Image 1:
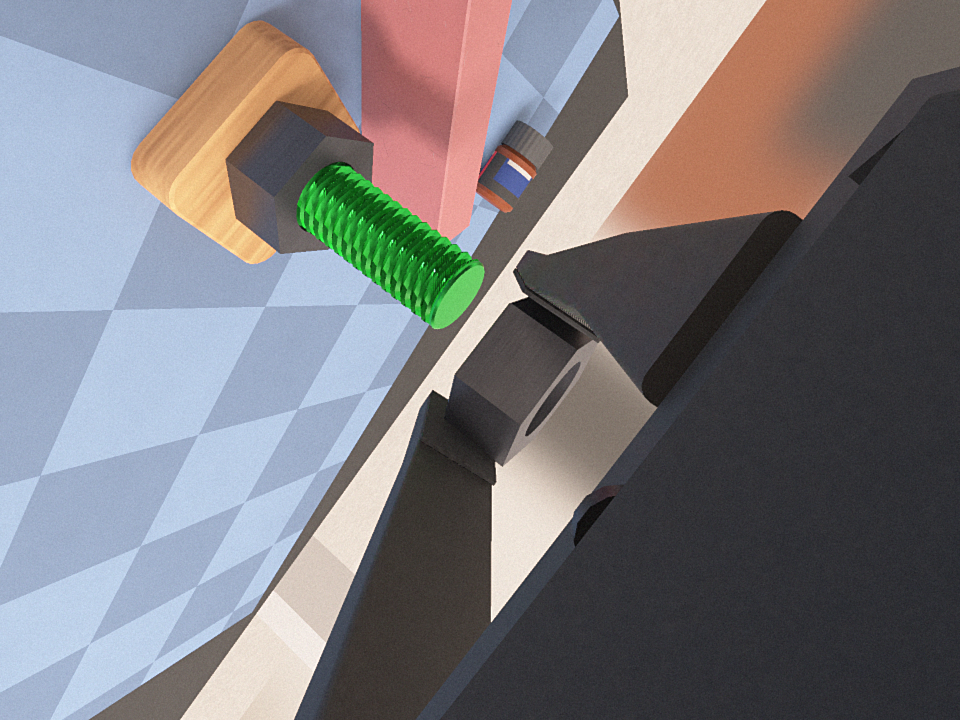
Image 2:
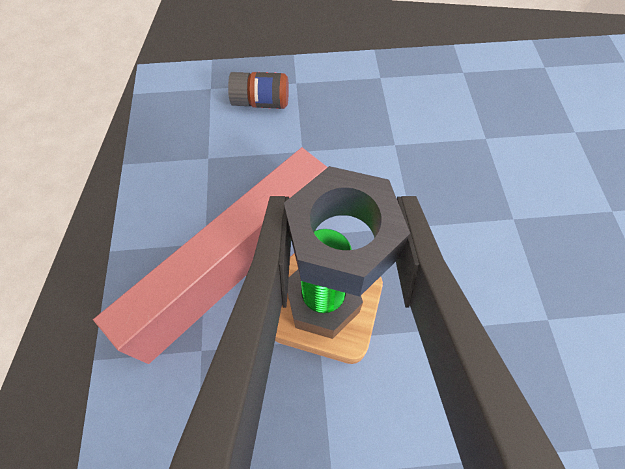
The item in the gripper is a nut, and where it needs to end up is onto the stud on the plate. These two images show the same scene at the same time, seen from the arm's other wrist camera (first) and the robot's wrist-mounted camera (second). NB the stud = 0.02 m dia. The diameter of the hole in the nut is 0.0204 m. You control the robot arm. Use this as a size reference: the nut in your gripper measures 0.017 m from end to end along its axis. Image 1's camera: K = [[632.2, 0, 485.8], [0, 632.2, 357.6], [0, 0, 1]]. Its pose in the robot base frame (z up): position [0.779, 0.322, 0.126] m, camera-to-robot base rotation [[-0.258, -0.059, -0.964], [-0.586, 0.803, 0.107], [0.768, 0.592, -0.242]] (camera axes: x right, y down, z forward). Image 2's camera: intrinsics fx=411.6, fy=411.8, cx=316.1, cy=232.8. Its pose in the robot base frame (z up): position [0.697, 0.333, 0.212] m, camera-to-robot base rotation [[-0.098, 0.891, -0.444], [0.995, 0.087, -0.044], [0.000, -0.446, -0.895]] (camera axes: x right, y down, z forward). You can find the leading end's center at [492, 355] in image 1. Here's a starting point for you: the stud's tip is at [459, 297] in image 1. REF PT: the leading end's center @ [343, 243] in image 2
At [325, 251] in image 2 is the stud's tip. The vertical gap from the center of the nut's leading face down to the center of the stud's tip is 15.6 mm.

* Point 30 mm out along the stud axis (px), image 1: [560, 373]
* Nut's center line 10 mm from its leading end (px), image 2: [344, 229]
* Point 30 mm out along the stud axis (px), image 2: [327, 210]
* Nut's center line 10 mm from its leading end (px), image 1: [527, 380]
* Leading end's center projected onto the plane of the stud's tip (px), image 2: [340, 261]
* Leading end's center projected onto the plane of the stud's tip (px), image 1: [441, 315]
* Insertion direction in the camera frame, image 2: [0.00, 0.45, 0.89]
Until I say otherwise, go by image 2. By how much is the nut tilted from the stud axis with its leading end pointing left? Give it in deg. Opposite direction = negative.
-1
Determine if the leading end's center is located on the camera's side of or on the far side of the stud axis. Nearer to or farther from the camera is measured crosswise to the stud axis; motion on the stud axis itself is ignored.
Camera's side
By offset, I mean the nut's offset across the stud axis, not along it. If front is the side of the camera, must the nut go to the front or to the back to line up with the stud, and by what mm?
To the back, 3 mm.
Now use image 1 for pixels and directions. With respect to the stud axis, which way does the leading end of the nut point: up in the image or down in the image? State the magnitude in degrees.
1 degree down
